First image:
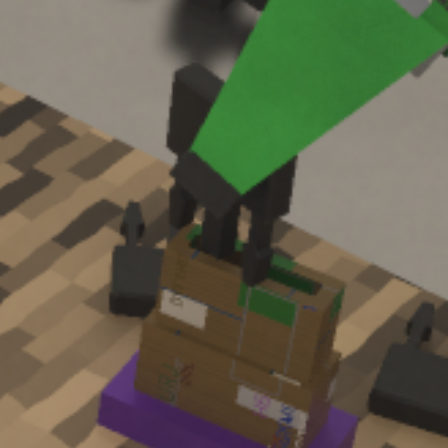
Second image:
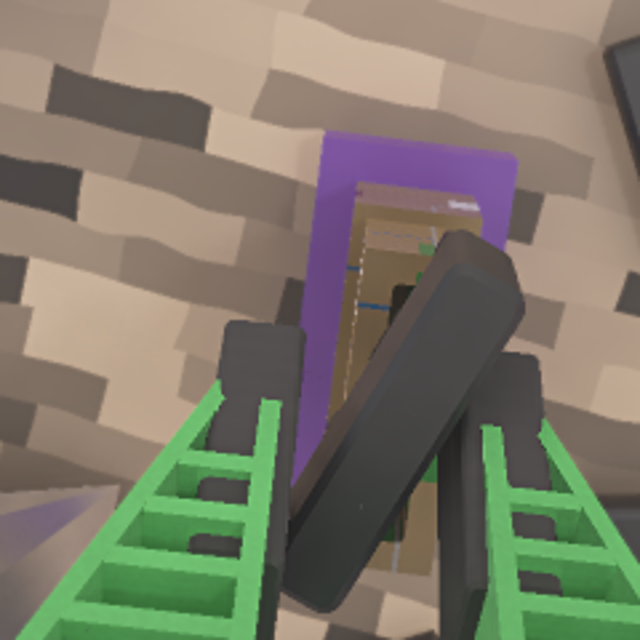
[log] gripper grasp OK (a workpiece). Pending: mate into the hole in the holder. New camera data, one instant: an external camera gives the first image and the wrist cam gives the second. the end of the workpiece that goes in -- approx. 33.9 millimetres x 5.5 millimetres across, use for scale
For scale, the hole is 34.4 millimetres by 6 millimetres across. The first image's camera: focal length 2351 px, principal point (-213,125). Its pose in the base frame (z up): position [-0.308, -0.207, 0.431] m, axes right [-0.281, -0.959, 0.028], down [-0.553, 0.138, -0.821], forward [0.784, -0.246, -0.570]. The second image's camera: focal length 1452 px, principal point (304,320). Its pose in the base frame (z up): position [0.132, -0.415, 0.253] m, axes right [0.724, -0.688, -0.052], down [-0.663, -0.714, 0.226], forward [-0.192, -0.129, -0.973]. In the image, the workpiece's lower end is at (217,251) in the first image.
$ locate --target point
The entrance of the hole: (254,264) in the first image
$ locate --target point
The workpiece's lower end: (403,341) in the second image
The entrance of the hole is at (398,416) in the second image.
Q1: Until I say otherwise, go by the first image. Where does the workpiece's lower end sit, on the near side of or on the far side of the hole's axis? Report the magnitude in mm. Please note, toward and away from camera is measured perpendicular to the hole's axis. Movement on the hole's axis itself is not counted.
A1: 2.6 mm to the far side

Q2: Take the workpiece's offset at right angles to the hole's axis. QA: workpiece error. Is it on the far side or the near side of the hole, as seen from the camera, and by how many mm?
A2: Far side, 2.6 mm

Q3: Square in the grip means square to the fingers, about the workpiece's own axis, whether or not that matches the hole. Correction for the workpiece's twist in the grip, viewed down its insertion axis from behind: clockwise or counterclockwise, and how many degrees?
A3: Counterclockwise 23°

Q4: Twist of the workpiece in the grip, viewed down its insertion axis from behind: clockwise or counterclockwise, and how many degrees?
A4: Clockwise 23°

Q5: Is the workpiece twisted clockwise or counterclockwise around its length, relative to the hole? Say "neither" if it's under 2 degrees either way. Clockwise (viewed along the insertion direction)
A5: clockwise
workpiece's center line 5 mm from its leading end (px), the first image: (219,235)
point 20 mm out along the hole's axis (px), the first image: (266,200)
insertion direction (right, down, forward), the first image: [-0.03, 0.82, 0.57]
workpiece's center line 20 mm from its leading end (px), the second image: (398,380)
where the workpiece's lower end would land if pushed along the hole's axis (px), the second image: (403,341)
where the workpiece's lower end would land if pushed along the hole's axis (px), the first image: (216,251)

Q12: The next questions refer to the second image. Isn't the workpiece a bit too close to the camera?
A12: Yes
